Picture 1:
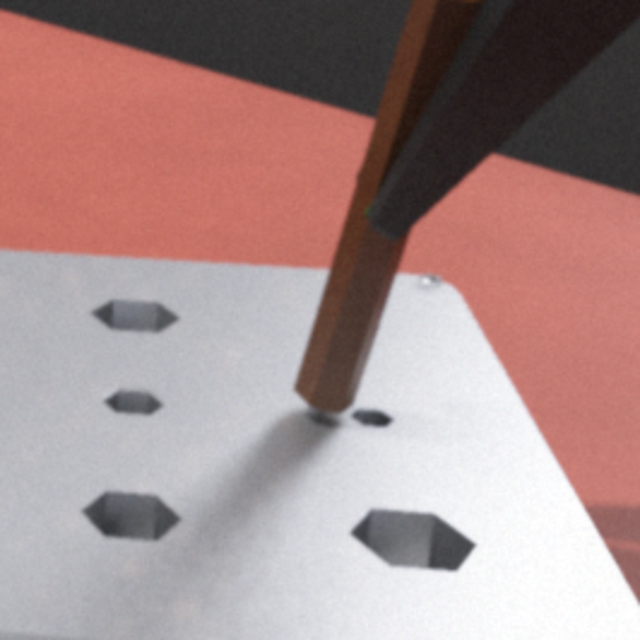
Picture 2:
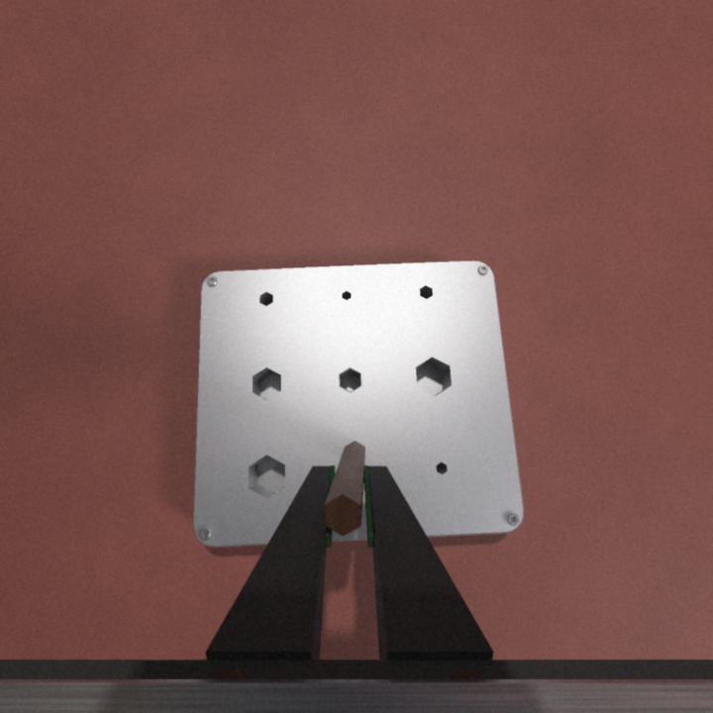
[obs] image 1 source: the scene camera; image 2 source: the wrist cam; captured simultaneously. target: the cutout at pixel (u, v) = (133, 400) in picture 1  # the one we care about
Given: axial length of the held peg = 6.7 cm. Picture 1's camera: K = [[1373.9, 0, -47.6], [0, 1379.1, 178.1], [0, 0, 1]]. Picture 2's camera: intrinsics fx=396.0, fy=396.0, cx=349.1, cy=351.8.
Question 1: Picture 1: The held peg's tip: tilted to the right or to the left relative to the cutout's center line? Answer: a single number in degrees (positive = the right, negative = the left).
-10

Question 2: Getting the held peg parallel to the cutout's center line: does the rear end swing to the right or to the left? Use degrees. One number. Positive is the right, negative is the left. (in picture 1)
-10
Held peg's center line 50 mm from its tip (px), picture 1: (415, 105)

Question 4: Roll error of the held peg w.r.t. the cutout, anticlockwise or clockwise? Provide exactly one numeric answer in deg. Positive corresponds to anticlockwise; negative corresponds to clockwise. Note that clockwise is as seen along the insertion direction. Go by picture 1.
-3

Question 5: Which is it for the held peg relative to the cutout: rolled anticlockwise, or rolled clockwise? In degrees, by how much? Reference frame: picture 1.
Clockwise, 3°
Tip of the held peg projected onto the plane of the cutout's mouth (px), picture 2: (354, 452)

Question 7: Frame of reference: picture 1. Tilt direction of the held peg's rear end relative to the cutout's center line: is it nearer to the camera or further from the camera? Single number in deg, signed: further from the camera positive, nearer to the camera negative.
-3
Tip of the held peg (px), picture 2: (355, 452)
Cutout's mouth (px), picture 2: (350, 379)
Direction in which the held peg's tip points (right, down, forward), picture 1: [-0.17, 0.91, 0.37]
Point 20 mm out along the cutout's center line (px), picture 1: (140, 285)
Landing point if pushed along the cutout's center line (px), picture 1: (321, 412)
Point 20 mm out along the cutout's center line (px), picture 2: (350, 372)
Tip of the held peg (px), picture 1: (322, 398)
